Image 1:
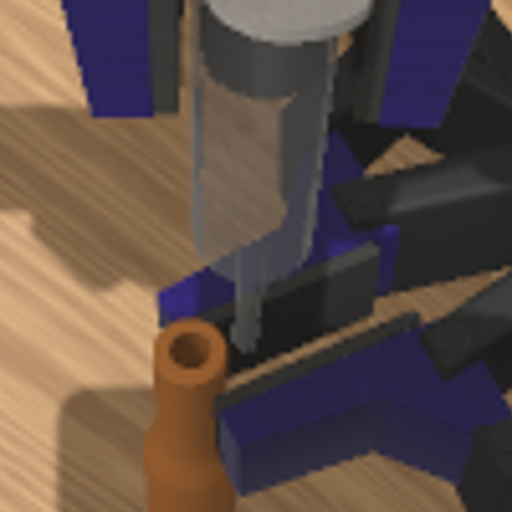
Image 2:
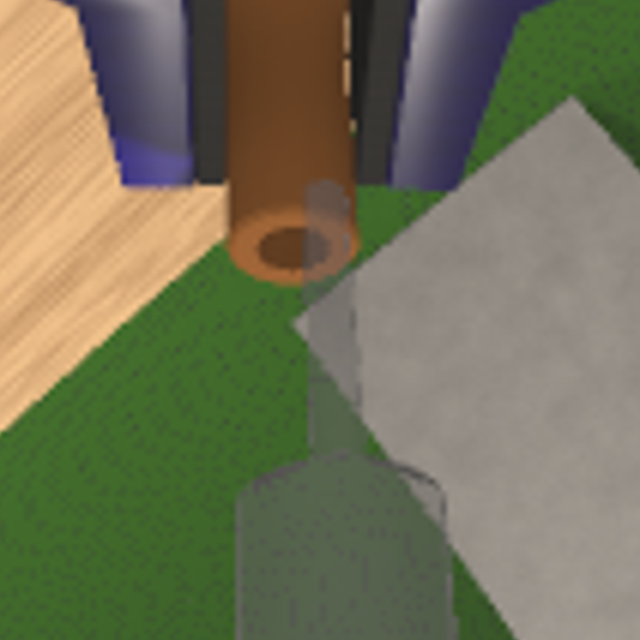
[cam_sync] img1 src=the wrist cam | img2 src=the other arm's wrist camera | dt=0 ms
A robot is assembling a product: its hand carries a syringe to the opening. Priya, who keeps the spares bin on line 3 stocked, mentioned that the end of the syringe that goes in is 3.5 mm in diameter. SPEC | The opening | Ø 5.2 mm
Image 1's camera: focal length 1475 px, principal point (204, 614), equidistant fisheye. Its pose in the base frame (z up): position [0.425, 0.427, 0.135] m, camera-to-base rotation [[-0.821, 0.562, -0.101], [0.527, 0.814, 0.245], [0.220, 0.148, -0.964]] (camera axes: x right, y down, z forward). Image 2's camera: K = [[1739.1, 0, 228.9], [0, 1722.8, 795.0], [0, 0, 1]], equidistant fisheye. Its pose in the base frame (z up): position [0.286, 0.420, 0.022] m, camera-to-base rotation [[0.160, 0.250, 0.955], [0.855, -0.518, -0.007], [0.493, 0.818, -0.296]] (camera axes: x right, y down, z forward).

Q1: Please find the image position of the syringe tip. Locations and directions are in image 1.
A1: (245, 342)
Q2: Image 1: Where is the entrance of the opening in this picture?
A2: (190, 350)
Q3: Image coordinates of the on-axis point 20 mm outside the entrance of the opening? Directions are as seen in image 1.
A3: (190, 266)
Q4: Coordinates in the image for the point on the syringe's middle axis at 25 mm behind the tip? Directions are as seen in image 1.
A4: (252, 234)
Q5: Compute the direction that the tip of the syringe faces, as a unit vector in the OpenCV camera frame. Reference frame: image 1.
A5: [-0.01, 0.30, 0.95]
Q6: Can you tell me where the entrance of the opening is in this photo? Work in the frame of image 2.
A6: (293, 249)
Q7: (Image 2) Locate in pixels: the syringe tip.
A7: (324, 193)
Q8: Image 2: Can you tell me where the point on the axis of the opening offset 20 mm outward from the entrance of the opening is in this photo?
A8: (302, 489)
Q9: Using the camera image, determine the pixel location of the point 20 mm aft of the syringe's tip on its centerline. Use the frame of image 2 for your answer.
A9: (337, 439)
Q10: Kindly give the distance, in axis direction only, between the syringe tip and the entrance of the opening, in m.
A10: 0.000
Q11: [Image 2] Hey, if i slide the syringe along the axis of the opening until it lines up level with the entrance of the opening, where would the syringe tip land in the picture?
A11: (324, 191)
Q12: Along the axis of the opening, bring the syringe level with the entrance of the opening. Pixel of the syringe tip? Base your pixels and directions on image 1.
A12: (245, 342)
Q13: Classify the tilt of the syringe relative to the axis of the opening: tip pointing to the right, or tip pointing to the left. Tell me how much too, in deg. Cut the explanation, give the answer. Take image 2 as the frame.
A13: 0°
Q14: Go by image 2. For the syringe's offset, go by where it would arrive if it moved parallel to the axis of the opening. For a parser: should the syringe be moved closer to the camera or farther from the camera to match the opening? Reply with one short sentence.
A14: It should be moved farther from the camera.
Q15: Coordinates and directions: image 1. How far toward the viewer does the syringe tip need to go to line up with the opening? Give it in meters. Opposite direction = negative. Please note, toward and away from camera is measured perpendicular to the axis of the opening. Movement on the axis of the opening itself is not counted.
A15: 0.001
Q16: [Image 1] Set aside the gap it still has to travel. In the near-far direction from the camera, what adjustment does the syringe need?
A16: Move it nearer the camera.
